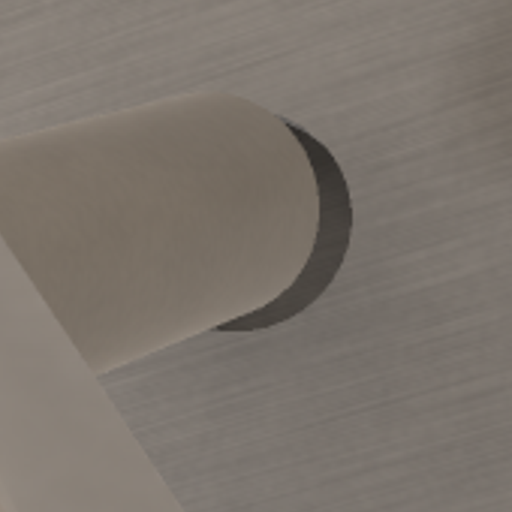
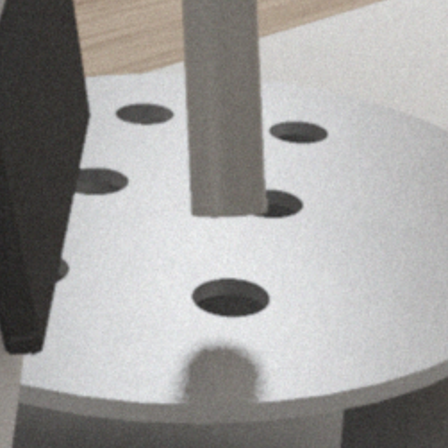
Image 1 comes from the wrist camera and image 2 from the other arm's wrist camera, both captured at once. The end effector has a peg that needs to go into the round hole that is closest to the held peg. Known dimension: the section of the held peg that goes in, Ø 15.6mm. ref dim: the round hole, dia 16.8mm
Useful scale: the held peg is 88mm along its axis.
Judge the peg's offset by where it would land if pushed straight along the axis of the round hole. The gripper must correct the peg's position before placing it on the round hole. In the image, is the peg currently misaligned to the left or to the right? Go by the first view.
To the right

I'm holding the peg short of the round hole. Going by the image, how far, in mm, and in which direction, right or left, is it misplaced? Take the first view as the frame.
0.7 mm, right

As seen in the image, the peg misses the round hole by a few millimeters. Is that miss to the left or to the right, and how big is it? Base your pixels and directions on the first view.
To the right, 0.7 mm

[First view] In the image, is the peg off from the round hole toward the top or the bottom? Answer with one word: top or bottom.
bottom

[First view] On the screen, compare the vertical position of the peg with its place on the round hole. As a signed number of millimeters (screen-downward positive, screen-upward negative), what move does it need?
-1.2 mm

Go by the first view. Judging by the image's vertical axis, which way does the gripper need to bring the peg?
Up

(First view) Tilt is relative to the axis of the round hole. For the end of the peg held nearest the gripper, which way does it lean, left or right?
left

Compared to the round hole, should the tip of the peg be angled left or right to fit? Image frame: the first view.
Left.

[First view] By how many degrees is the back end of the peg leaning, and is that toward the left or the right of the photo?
14°, toward the left.

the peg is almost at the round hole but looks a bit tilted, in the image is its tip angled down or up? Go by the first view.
its tip is angled up.

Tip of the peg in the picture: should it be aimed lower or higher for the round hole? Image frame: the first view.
lower

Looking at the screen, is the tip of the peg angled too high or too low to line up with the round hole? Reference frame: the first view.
Too high
